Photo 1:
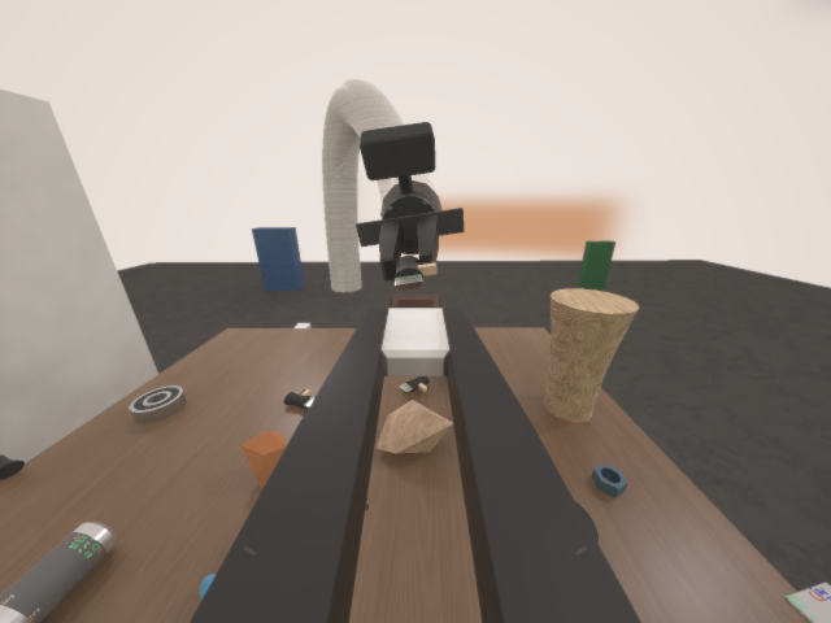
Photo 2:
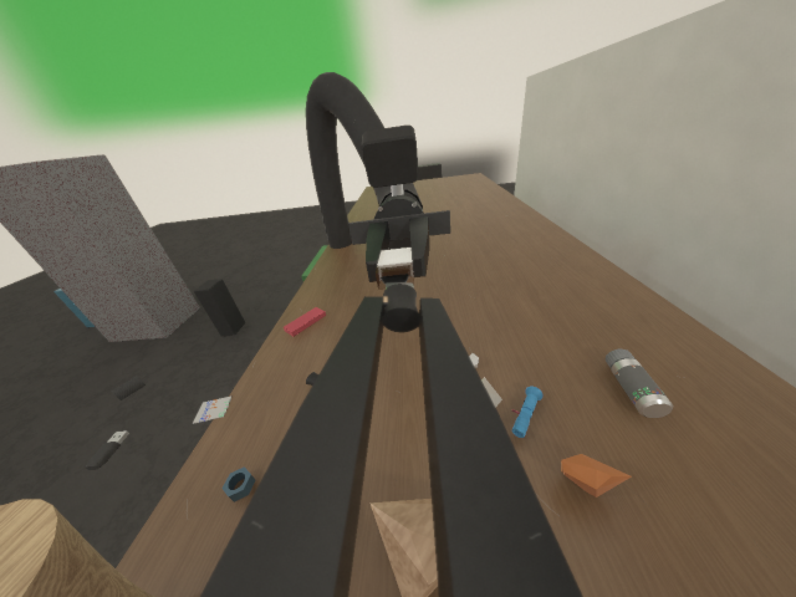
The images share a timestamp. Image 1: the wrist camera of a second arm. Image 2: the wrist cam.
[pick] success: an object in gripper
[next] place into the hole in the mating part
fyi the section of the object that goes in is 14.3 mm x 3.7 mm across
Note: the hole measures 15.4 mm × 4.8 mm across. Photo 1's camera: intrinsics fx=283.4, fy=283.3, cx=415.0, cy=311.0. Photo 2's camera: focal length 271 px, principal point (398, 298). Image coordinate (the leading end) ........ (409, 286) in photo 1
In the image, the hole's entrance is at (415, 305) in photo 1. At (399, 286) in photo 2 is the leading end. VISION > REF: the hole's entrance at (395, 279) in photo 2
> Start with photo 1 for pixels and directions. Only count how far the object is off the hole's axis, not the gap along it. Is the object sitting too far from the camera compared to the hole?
No
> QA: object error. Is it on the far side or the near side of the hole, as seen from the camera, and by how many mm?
Near side, 2.7 mm
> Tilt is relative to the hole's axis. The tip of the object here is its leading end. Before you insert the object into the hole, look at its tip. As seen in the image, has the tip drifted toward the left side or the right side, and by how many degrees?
The right side, 3 degrees
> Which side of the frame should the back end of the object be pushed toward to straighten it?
Right
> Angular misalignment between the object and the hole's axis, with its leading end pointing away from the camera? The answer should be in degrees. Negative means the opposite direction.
0
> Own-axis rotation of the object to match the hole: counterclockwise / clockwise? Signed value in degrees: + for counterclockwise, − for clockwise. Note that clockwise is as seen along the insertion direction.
8
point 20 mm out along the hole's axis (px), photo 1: (415, 288)
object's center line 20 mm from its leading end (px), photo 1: (408, 272)
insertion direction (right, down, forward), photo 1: [0.00, 0.46, -0.89]
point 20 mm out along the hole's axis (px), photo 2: (393, 294)
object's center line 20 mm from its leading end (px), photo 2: (400, 303)
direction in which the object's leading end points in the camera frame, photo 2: [-0.02, -0.45, 0.89]
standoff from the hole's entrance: 15.9 mm
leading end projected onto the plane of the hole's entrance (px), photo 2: (400, 274)
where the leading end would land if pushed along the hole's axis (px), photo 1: (408, 299)
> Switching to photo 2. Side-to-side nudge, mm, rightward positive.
-2.6 mm
